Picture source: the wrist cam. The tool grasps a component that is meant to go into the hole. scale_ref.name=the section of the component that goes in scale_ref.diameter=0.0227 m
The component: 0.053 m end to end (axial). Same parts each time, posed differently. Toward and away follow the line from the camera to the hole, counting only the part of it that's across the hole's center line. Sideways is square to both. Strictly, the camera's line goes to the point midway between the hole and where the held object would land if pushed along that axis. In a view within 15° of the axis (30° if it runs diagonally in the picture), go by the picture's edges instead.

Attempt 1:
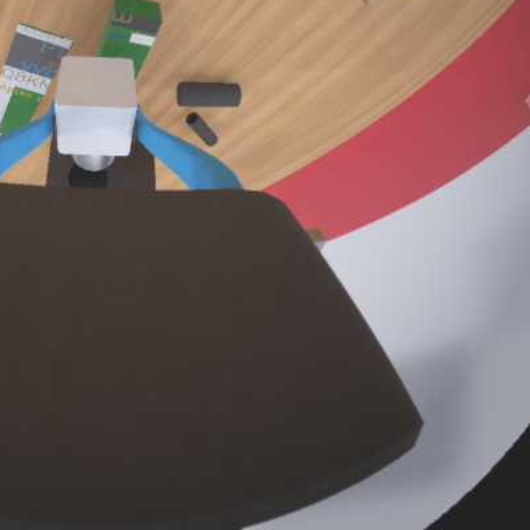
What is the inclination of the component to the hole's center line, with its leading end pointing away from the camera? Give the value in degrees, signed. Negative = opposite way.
-10
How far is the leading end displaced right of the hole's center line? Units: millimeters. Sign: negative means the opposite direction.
+2
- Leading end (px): (93, 154)
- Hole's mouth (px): (88, 177)
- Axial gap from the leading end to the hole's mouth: 29 mm

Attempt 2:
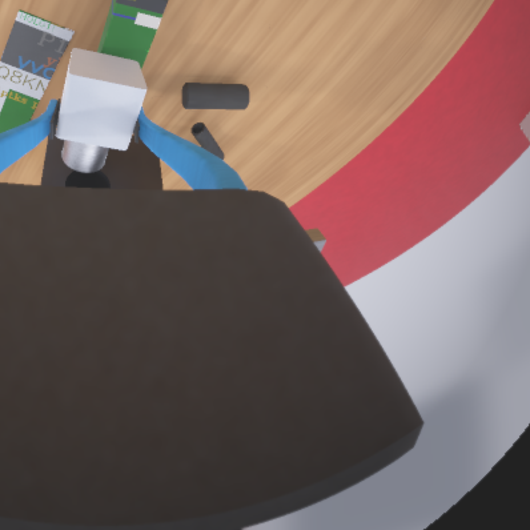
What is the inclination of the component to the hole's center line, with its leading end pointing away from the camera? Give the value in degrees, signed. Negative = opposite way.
-15
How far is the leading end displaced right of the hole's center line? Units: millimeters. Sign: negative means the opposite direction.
-4
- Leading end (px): (82, 159)
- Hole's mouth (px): (87, 185)
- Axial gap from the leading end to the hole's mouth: 15 mm

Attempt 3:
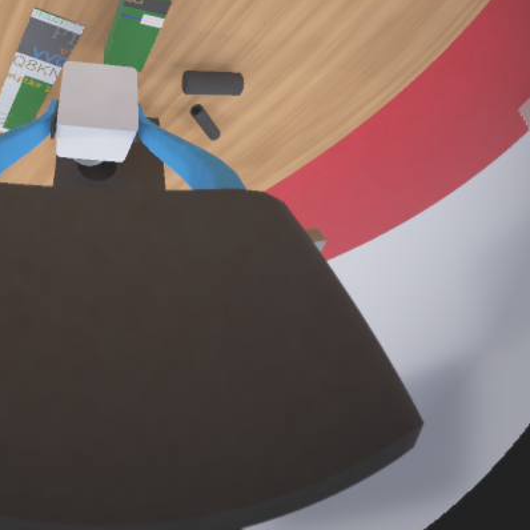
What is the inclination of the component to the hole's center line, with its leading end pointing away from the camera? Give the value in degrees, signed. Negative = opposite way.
+7
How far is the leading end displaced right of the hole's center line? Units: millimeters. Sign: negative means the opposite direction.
-6
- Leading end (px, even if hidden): (88, 147)
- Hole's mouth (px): (97, 163)
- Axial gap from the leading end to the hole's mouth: 22 mm

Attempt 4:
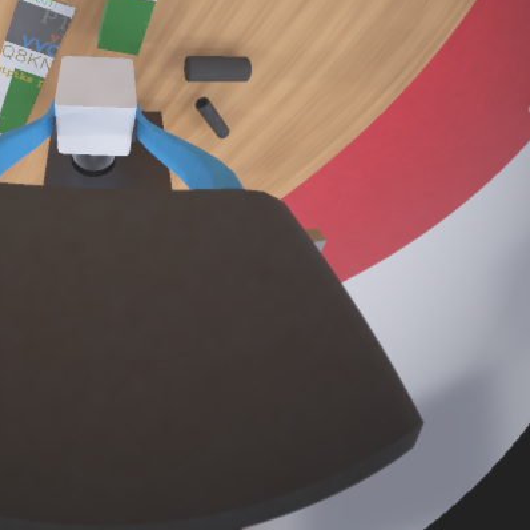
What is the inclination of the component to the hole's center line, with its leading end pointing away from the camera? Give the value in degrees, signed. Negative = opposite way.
0
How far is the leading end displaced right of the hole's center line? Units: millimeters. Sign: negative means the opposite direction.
0
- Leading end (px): (93, 154)
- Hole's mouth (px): (93, 158)
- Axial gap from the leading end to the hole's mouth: 3 mm

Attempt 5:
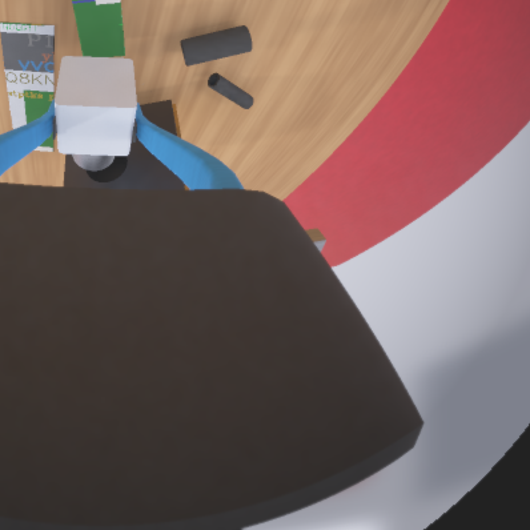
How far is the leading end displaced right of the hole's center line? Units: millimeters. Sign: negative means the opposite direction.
-4
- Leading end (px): (93, 154)
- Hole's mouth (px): (106, 163)
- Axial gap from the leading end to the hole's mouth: 13 mm
